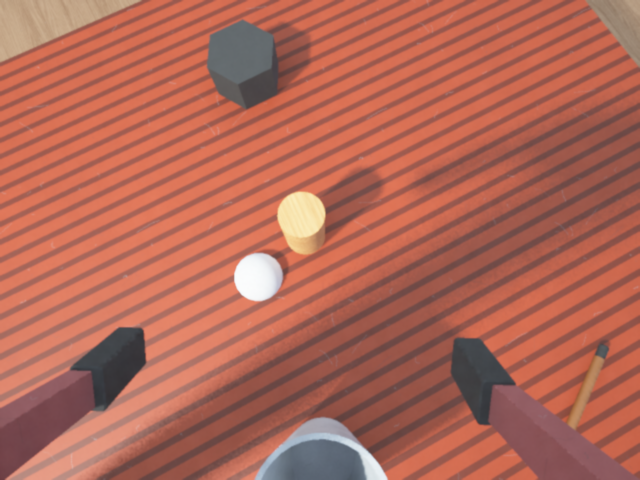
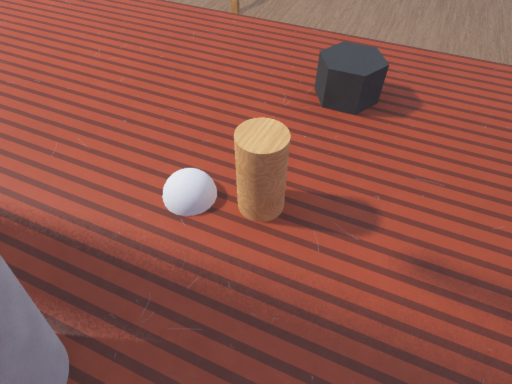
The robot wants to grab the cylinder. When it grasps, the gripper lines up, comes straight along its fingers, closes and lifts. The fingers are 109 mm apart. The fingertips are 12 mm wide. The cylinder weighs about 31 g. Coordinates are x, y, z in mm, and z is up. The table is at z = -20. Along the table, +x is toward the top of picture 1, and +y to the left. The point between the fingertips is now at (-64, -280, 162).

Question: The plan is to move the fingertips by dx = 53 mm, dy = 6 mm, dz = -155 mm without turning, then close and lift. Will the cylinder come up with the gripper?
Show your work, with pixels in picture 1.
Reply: Open fingertips: (232, 266) and (376, 270)
Their height above the table: 28 mm
Way in: clear.
Between the pads: nothing. They close 12 mm to the side of it.
Answer: No

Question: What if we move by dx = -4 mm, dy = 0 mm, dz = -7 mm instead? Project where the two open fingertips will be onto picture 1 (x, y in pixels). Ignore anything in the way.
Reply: (152, 357) and (445, 367)
